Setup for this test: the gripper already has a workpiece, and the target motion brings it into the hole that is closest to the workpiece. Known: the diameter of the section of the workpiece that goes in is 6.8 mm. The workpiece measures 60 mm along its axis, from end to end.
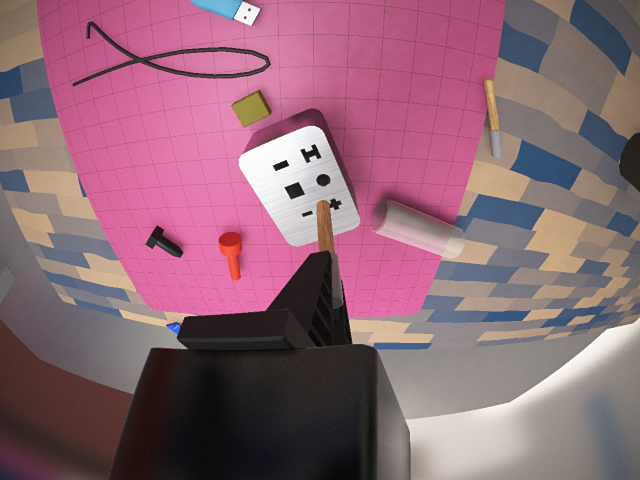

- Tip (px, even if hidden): [322, 204]
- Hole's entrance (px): [323, 180]
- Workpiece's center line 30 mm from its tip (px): [326, 245]
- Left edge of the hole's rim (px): [316, 180]
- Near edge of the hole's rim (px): [323, 174]
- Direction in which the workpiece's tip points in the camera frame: [-0.05, -0.67, 0.74]
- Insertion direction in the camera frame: [-0.02, -0.66, 0.76]
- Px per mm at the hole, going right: 1.7
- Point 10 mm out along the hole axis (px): [323, 189]
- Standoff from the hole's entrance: 28 mm
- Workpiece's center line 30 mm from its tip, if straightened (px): [324, 244]
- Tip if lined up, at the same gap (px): [324, 207]
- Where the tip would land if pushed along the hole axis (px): [322, 177]
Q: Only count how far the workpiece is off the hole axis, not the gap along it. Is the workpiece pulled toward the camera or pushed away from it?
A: pulled
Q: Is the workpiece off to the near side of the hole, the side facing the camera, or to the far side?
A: near
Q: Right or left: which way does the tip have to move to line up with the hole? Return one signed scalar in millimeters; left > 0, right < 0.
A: -1
